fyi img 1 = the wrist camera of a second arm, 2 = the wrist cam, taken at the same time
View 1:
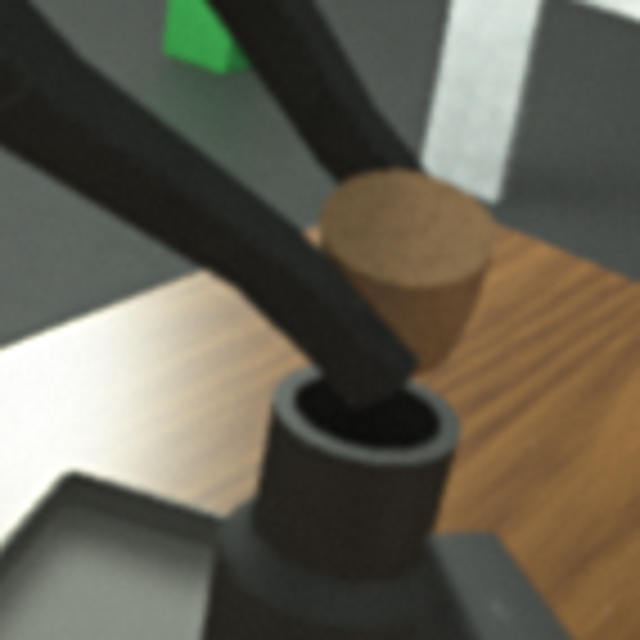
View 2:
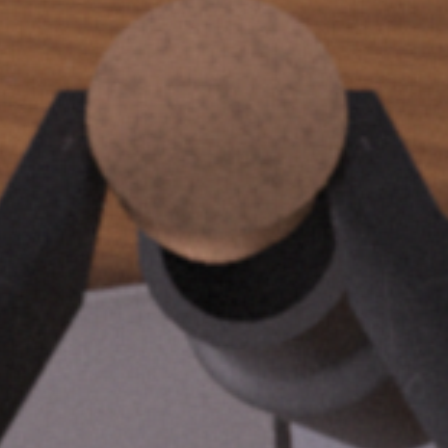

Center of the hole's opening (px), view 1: (367,410)
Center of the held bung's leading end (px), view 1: (393,332)
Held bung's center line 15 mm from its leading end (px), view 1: (402,264)
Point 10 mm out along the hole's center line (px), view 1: (378,359)
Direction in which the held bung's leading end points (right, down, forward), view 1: [0.02, 0.70, 0.72]
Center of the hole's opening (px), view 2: (246,224)
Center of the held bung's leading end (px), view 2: (216,178)
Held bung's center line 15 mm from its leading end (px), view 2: (216,134)
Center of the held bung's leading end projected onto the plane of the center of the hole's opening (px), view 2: (252,213)
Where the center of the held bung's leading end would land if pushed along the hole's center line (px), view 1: (375,415)

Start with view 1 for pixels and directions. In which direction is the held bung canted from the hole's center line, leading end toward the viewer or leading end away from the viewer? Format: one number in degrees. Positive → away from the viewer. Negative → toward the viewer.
18

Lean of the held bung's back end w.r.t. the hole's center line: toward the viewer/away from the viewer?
Toward

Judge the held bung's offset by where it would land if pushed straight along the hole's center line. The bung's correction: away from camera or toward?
Away from the camera.

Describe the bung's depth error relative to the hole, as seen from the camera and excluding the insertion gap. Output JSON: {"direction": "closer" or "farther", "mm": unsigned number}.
{"direction": "closer", "mm": 1.1}

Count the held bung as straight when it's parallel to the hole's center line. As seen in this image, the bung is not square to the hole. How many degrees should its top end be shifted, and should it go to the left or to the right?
3 degrees, to the right

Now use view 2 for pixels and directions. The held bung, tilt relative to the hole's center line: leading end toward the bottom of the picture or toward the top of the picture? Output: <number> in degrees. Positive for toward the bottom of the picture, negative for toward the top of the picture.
0
